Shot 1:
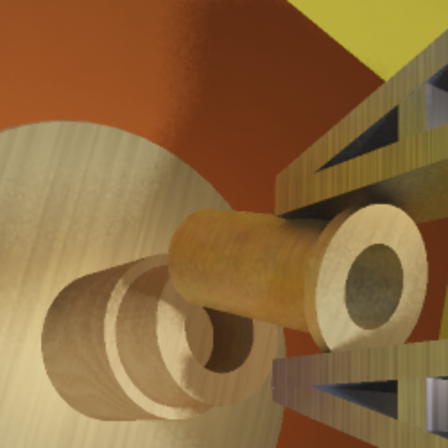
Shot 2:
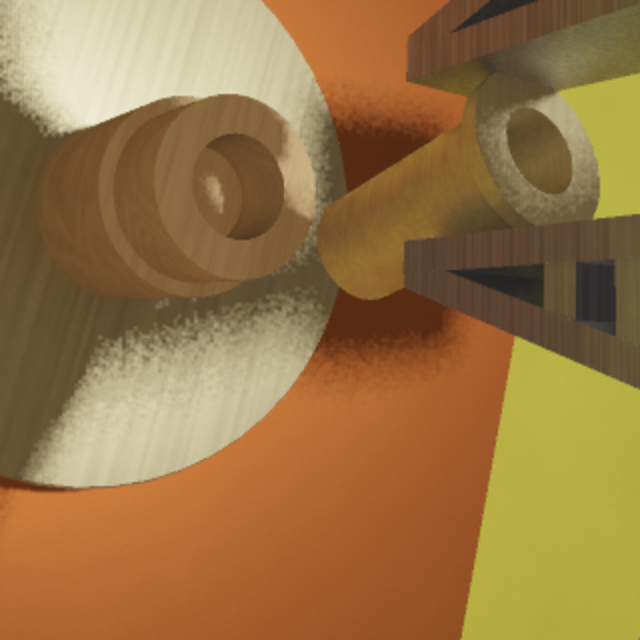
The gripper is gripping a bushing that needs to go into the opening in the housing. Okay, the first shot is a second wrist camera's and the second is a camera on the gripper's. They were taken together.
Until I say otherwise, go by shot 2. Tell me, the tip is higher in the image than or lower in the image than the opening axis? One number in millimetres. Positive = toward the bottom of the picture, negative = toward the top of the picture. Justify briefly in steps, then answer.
Tip at (360, 248), opening at (240, 186)
Gap along the axis ≈ 11.4 mm
Pushed straight in, it lands at (309, 253)
Its miss has a component of 76.4 px toward the bottom of the picture
Scale that way ≈ 7.4 px/mm
Offset = 76.4 / 7.4 = 10.3 mm
Answer: 10.3
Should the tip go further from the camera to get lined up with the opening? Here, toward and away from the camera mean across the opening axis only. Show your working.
Shot 2: tip at (360, 248), opening at (240, 186)
Shot 1: tip at (207, 257), opening at (220, 329)
Let g be the gap along the axis, d the offset away from shot 2's camera, and s the offset downward in shot 2
s ≈ 10.3 mm
In shot 2 it looks 13.4 mm out along the axis: 0.54 g + 0.84 d - 0.07 s = 13.4
In shot 1 it looks -0.2 mm out along the axis: 0.63 g - 0.78 d = -0.2
Solving: g = 11.4 mm, d = 9.5 mm
Answer: No
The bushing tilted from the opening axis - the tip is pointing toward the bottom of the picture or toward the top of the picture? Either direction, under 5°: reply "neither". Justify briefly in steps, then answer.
Tip at (360, 248)
30 mm back along its center line: (529, 156)
If it were straight, that would be at (541, 230)
The difference has a component of 74.9 px toward the top of the picture
At about 9.51 px/mm, that's 74.9 / 9.51 = 7.9 mm
Its tail end leans asin(7.9 / 30) = 15° that way, so its tip points toward the bottom of the picture
Answer: Down
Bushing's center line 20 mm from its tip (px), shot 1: (304, 274)
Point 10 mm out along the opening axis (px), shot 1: (261, 323)
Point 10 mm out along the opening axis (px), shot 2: (283, 177)
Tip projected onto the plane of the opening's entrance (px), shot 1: (162, 269)
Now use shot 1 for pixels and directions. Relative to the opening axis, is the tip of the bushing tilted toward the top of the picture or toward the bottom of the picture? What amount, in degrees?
15° up
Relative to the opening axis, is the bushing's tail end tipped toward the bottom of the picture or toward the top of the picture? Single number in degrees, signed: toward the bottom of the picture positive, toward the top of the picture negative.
15
